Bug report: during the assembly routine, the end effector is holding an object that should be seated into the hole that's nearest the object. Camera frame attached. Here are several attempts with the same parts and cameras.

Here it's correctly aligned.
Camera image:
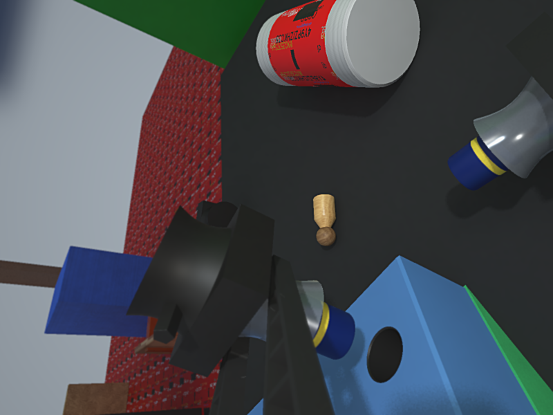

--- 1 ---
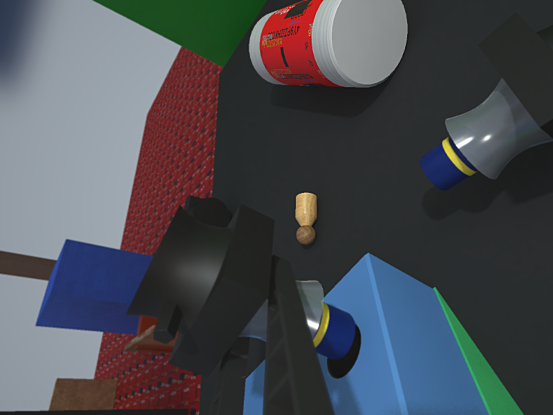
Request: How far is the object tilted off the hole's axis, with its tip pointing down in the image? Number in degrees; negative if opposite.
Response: -3

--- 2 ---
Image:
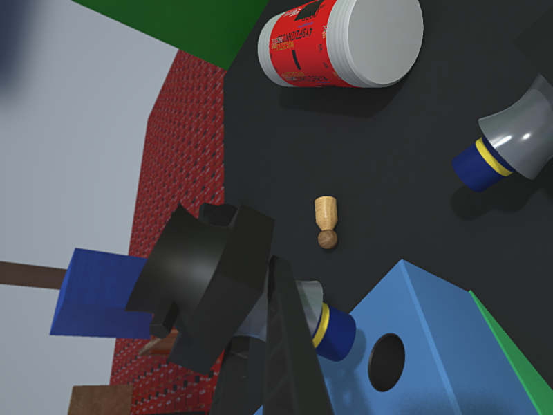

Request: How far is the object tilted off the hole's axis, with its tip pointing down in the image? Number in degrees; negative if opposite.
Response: +1

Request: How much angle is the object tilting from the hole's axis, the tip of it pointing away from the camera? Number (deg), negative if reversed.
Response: -2

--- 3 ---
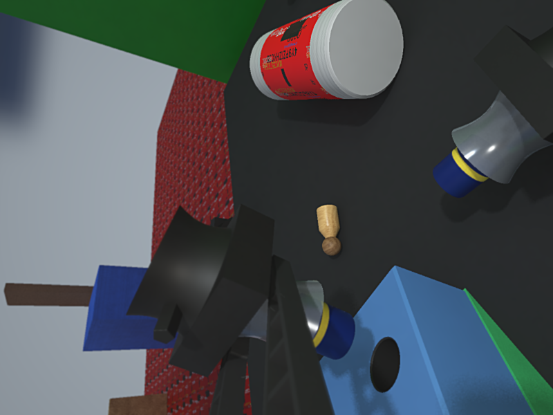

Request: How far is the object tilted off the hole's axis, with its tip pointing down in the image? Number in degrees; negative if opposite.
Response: +4

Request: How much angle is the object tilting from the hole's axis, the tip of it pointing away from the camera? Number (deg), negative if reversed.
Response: +5

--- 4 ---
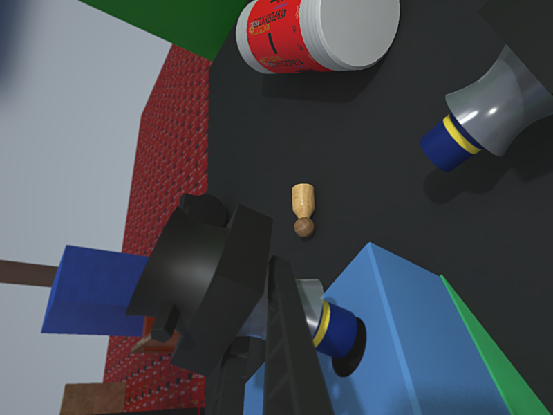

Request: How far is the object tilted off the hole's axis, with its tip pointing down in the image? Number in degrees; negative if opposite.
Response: -1

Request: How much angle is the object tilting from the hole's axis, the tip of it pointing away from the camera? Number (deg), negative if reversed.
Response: -3

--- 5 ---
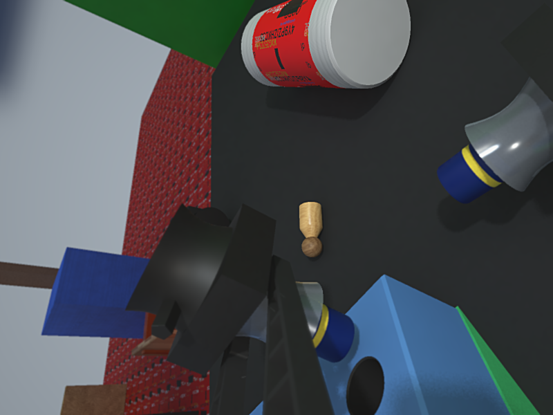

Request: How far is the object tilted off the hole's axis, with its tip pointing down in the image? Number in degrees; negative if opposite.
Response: +2

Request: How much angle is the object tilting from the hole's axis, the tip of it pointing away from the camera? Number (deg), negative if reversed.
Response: -1

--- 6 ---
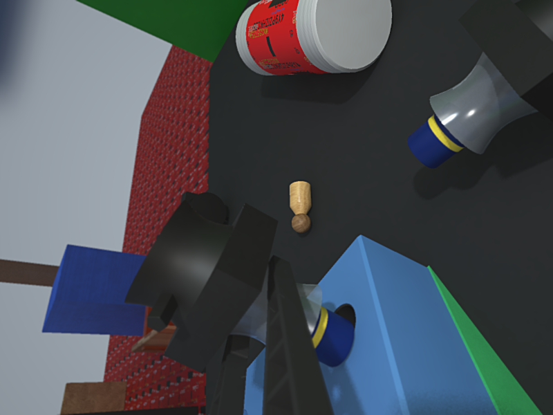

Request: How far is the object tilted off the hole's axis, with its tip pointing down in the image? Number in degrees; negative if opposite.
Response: +4

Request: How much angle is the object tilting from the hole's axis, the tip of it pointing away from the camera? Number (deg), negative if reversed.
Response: -4

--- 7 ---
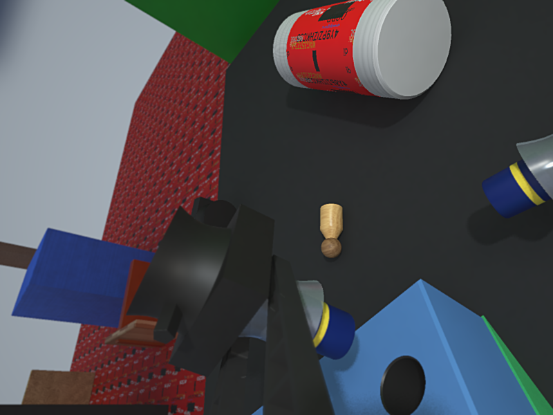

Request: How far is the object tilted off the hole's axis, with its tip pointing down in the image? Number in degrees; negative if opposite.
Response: -5

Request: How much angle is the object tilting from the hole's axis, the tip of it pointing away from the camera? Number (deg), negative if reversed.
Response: -3
